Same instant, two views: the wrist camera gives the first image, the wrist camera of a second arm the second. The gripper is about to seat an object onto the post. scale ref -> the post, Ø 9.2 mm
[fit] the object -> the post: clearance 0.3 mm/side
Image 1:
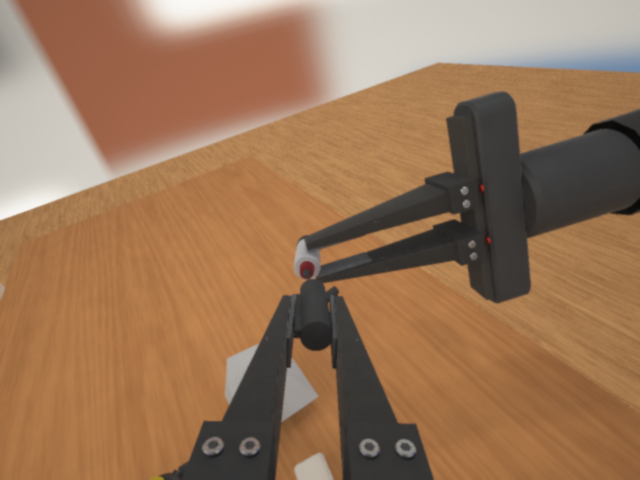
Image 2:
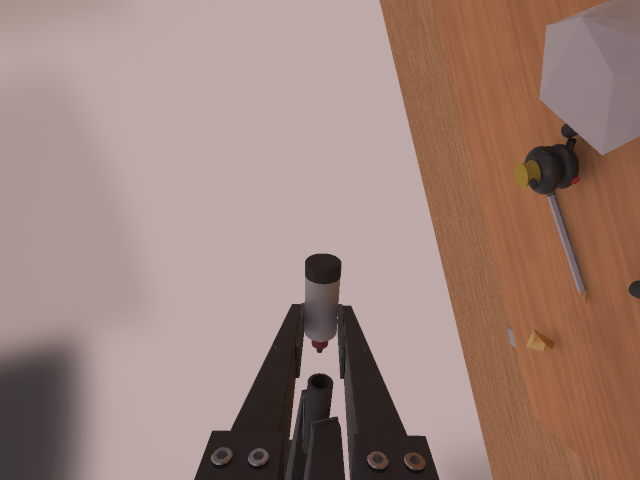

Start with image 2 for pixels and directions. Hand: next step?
Tilt the object's tail end 2° right and 3° away from the camera, pivoting on its leading end. Shift the object 1.2 mm left and 3.4 mm away from the camera. Then guide it straight on.
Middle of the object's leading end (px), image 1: (312, 290)
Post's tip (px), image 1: (306, 276)
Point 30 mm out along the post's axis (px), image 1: (305, 301)
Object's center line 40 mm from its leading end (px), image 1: (315, 328)
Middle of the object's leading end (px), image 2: (320, 381)
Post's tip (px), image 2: (319, 351)
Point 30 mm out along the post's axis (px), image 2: (317, 394)
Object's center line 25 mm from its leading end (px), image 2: (317, 418)
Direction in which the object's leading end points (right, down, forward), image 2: [0.08, -0.93, -0.36]
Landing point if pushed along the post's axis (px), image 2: (321, 356)
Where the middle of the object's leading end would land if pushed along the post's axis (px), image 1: (312, 276)
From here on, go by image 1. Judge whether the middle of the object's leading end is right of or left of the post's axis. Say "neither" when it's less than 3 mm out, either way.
Right
